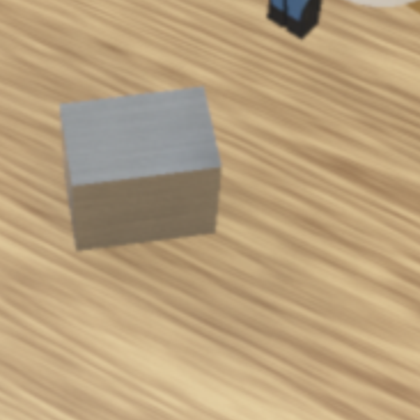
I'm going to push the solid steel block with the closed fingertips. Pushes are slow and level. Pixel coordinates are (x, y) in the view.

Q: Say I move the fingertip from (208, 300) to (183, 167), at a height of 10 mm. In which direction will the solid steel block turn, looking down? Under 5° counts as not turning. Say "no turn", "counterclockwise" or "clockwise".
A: counterclockwise
